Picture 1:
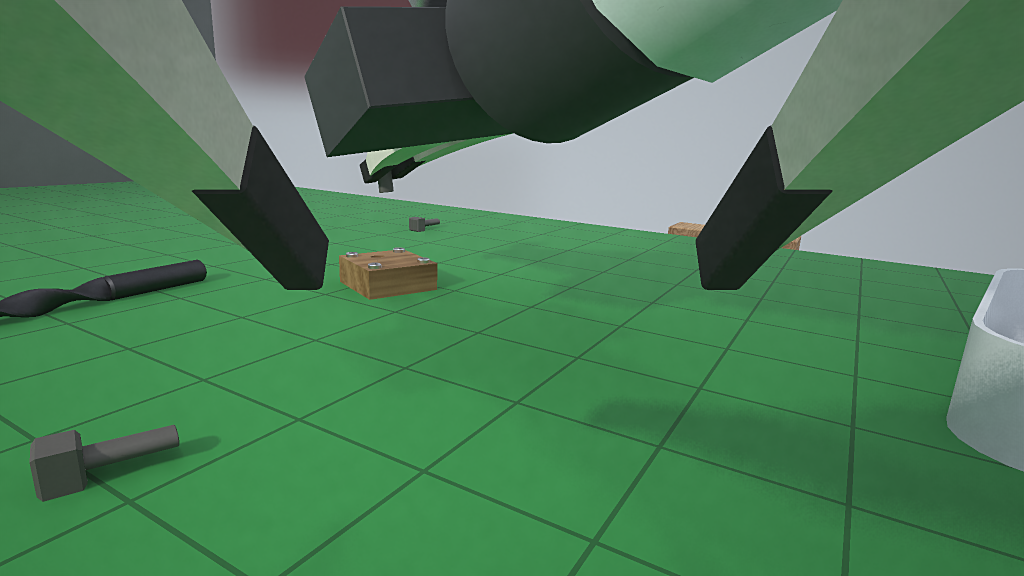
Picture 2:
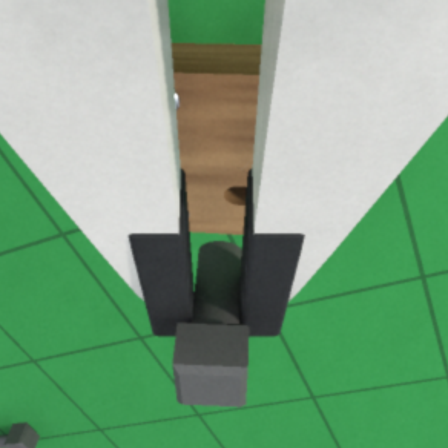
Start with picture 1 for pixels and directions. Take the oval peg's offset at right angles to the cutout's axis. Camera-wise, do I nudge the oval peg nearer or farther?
farther
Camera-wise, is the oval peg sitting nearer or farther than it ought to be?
nearer
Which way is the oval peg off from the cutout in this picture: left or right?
right
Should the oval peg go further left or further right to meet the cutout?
left
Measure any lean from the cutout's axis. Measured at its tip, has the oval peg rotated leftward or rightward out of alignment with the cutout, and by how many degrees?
Rightward, 6.3°
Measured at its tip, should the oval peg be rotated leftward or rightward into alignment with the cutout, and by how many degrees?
Leftward, 6.3°
